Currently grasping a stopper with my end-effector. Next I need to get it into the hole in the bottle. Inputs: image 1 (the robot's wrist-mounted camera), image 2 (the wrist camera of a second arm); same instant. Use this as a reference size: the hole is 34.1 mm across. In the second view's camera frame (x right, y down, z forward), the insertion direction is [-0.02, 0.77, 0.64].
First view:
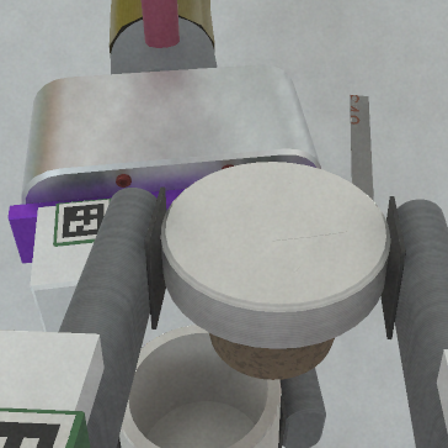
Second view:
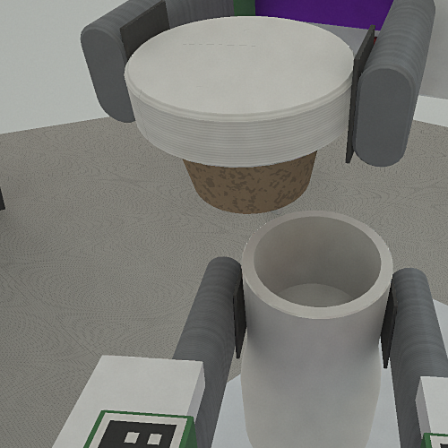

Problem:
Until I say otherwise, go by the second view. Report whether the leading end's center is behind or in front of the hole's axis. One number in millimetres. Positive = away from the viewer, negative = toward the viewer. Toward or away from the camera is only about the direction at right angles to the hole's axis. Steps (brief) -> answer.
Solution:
The second view: leading end at (252, 175), hole at (317, 257)
The first view: leading end at (271, 327), hole at (198, 388)
Let g be the gap along the axis, d the offset away from the second view's camera, and s the offset to the right in the second view
s ≈ -16.6 mm
In the second view it looks 19.0 mm out along the axis: 0.71 g + 0.7 d + 0.06 s = 19.0
In the first view it looks 11.3 mm out along the axis: 0.59 g - 0.8 d - 0.11 s = 11.3
Solving: g = 23.1 mm, d = 5.2 mm
Answer: +5.2
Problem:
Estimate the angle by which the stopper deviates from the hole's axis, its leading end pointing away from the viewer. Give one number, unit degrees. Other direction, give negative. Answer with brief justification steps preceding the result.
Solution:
If it were straight, the stopper would be seen about 55° from end-on
It's seen about 53° from end-on
Its tail end leans 55 - 53 = 2° toward the viewer, so its leading end points away from the viewer
Answer: +2
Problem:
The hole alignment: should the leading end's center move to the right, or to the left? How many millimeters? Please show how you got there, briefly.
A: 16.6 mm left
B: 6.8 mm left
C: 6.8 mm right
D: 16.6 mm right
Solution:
Leading end at (252, 175), hole at (317, 257)
Gap along the axis ≈ 23.1 mm
Pushed straight in, it lands at (256, 244)
Its miss has a component of 61.2 px to the left
Scale that way ≈ 3.69 px/mm
Offset = 61.2 / 3.69 = 16.6 mm
Answer: D
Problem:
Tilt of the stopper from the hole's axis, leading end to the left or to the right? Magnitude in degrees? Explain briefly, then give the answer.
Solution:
Leading end at (252, 175)
30 mm back along its center line: (243, 57)
If it were straight, that would be at (245, 55)
The difference has a component of 2.0 px to the left
At about 4.91 px/mm, that's 2.0 / 4.91 = 0.4 mm
Its tail end leans asin(0.4 / 30) = 1° that way, so its leading end points to the right
Answer: 1 degree right
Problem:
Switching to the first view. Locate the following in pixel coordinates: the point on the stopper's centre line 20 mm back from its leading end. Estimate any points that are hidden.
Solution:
(274, 260)
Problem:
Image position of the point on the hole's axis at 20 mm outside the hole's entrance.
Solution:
(196, 333)
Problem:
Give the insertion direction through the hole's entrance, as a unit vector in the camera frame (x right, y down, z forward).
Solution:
[-0.03, 0.85, 0.53]
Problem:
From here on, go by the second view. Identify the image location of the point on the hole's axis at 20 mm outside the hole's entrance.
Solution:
(320, 198)
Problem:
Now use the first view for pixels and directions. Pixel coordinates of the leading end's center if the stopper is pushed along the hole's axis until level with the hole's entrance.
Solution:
(269, 391)
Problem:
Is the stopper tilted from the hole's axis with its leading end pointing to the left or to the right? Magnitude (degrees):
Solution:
0 degrees
